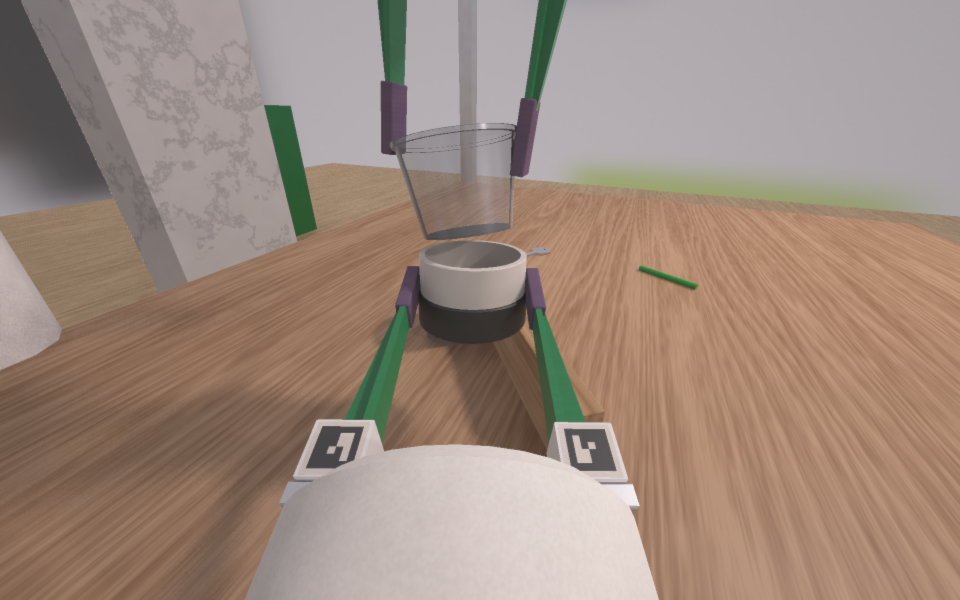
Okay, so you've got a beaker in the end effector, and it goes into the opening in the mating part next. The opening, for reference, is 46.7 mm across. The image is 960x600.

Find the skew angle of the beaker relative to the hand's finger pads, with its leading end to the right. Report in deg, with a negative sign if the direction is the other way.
+16.6

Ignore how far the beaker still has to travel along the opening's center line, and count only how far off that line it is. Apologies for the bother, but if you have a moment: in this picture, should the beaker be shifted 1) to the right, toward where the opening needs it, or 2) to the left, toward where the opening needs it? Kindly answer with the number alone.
1

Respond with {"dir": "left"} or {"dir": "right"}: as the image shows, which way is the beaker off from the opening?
{"dir": "left"}

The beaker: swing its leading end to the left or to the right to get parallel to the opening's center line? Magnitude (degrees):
8.3° left

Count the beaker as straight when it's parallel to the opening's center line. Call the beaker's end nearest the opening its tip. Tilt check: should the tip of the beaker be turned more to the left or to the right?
left

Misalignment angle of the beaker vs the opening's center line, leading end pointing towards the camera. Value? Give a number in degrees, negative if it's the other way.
+6.3

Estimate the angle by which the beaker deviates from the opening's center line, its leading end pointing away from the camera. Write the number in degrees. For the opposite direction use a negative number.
-6.3

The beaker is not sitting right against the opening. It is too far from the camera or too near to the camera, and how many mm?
Too far from the camera, by 5.4 mm.

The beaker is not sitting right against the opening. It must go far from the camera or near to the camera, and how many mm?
Near to the camera, by 5.4 mm.
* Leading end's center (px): (468, 231)
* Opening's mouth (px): (473, 253)
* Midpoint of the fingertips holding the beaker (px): (454, 163)
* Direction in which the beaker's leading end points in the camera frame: [0.13, 0.95, 0.28]
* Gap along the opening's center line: 9.3 mm
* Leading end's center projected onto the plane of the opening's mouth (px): (468, 250)
